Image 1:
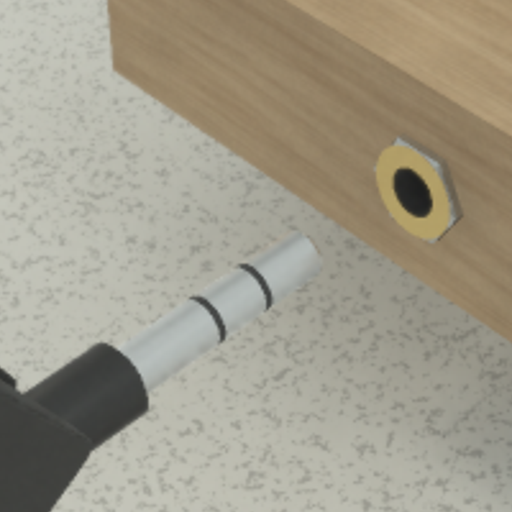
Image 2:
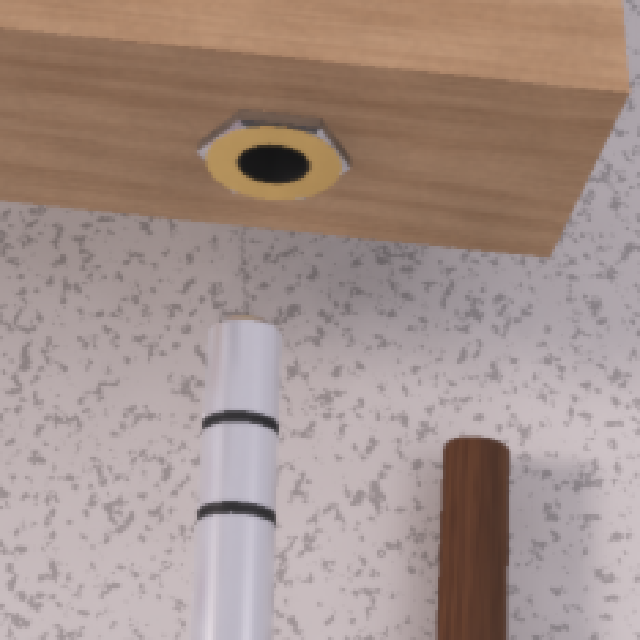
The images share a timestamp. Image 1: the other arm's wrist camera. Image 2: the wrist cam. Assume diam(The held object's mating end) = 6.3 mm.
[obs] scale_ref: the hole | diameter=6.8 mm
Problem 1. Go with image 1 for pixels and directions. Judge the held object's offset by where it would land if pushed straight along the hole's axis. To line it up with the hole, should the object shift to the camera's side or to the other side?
the camera's side
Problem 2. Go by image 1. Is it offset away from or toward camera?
Away
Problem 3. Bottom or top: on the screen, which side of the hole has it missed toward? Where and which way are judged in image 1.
top
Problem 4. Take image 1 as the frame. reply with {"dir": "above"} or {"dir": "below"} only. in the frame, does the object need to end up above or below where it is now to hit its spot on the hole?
{"dir": "below"}
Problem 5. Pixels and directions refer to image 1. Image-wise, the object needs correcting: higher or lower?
Lower
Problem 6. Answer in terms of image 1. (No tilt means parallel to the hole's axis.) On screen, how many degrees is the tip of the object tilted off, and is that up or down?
2°, up
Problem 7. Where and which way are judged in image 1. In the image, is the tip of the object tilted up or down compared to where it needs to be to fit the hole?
up
